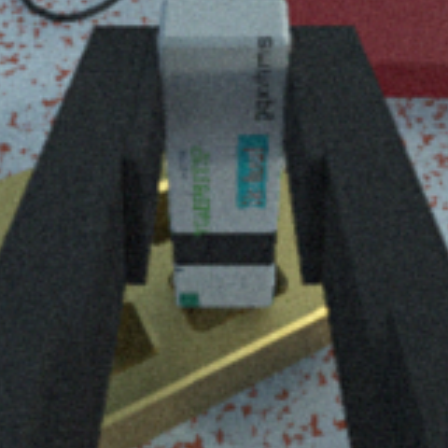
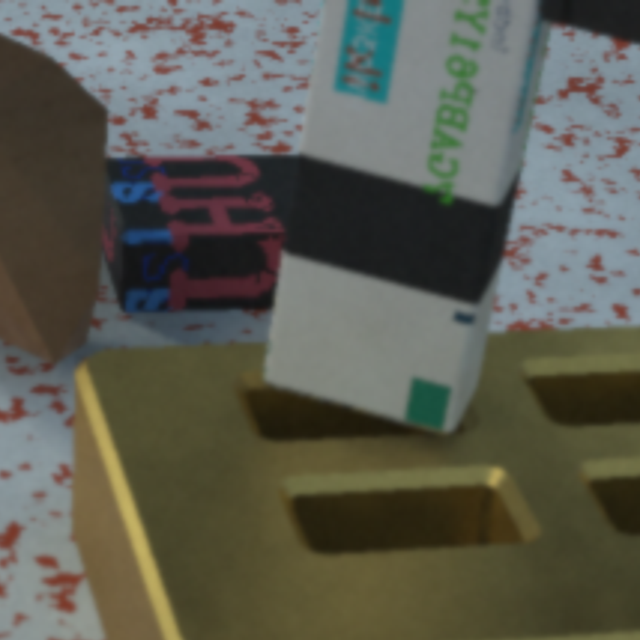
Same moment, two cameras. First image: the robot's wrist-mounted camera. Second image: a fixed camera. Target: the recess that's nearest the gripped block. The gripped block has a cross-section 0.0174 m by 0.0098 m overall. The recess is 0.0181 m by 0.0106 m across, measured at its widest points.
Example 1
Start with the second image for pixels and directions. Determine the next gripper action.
Swing the gripped block's top 4.6° left and 3.2° away from the camera, pivoting on its tip. Turn it 28.7° counterclockwise, as seen from its top. Shift the gripped block 1.1 mm left and 0.7 mm toward the camera. Then slide it straight in.
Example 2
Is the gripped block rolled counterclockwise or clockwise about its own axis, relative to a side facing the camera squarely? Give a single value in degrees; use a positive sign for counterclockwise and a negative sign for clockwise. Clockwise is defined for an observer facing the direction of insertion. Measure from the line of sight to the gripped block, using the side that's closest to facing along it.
-10.0
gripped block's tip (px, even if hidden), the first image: (224, 284)
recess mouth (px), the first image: (228, 282)
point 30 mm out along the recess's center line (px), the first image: (246, 184)
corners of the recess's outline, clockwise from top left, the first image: (172, 277), (256, 240), (285, 286), (198, 328)
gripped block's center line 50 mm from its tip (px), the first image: (224, 92)
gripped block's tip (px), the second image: (369, 388)
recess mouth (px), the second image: (355, 401)
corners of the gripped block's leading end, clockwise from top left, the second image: (297, 344), (466, 390), (443, 434), (271, 386)
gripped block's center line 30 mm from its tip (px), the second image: (426, 79)
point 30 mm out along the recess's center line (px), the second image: (382, 80)
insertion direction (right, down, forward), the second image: [-0.07, 0.83, 0.56]
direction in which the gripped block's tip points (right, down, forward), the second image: [-0.15, 0.78, 0.60]
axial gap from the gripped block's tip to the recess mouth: 1.0 mm
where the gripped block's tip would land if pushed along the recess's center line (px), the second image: (368, 398)
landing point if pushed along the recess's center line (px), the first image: (223, 286)
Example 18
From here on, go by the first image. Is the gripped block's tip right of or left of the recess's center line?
left
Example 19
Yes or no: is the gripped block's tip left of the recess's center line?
yes
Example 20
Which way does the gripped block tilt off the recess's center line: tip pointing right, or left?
right
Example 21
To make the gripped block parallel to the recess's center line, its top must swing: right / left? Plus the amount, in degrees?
right, 5.4°
